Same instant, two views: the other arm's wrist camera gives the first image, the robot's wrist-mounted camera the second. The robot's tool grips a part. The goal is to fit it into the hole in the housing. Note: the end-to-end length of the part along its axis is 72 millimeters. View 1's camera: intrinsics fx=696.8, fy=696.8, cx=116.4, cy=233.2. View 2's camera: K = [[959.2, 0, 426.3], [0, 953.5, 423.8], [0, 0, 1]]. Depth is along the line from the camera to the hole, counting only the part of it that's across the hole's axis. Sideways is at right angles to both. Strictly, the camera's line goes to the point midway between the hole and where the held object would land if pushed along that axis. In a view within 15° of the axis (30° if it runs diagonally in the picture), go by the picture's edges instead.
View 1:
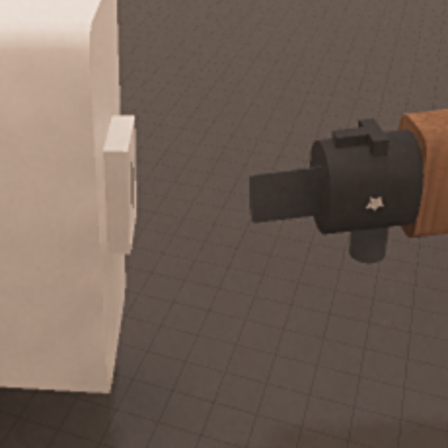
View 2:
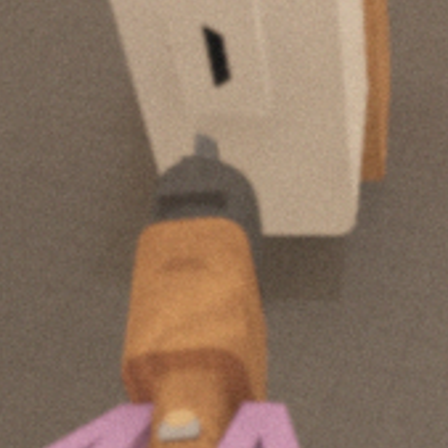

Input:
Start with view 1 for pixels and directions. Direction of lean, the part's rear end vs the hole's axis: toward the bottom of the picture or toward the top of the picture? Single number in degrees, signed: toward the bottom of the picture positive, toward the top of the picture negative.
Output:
-9
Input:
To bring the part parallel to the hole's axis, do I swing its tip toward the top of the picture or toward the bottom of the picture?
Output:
up
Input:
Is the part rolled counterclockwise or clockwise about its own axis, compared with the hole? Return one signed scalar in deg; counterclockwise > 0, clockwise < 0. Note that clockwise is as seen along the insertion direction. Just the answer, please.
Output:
1
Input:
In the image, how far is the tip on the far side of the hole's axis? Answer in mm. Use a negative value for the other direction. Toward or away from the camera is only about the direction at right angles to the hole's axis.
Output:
3.1
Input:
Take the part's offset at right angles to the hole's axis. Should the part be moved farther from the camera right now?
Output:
No
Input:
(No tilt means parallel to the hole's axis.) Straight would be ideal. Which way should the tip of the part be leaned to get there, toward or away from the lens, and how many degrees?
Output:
Away from the lens, 4°
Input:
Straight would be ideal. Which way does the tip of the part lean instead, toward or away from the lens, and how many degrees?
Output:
Toward the lens, 4°
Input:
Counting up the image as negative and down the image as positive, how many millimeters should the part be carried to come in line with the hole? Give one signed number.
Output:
-1.4 mm
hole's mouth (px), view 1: (132, 185)
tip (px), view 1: (250, 196)
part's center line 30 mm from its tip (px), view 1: (409, 177)
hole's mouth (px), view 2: (217, 57)
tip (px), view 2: (211, 161)
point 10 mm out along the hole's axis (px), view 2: (208, 95)
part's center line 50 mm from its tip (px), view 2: (199, 406)
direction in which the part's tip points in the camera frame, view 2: [-0.12, -0.75, 0.65]
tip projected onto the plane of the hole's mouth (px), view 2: (232, 72)
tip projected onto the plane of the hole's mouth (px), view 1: (133, 192)
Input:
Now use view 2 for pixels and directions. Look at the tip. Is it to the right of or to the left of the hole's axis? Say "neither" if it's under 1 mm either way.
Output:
right
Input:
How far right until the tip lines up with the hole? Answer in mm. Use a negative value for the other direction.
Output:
-2.8
